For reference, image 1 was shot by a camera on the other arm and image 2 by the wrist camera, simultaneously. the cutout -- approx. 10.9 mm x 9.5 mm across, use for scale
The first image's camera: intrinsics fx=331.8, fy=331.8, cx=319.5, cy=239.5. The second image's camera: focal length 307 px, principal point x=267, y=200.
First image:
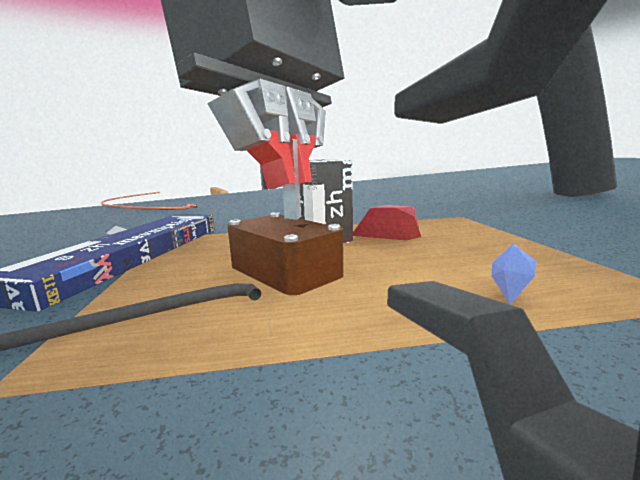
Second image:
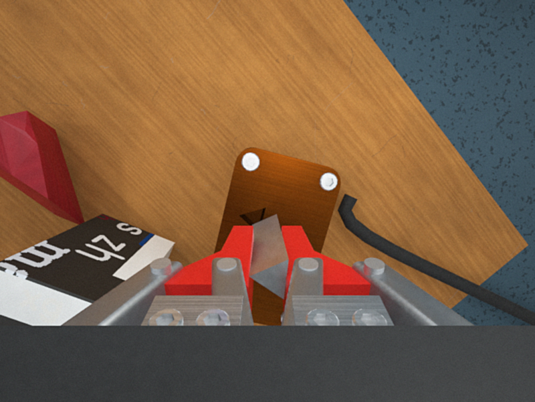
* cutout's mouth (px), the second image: x=254, y=219
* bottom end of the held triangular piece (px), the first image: x=294, y=218
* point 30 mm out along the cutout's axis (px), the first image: x=298, y=175
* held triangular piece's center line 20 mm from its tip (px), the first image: x=292, y=183
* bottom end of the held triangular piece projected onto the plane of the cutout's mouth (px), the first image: x=294, y=227
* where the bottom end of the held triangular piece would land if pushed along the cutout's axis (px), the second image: x=266, y=222
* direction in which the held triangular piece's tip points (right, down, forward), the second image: [-0.03, -0.19, 0.98]

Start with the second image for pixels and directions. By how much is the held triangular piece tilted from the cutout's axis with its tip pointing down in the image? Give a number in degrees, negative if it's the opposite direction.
-1

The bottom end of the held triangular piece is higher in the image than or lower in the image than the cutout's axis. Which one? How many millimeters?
1.6 mm lower

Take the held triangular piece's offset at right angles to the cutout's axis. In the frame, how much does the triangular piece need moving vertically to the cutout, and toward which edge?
1.6 mm, toward the top edge
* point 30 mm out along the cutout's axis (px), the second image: x=256, y=242

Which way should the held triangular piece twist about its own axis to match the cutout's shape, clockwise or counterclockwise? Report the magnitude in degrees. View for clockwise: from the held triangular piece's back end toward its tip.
8° clockwise

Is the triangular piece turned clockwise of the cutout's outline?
No.
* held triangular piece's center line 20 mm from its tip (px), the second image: x=269, y=243

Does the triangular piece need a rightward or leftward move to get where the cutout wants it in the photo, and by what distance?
Leftward, 4.7 mm
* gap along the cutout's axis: 5.4 mm
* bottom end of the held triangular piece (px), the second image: x=267, y=226
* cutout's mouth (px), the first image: x=301, y=225
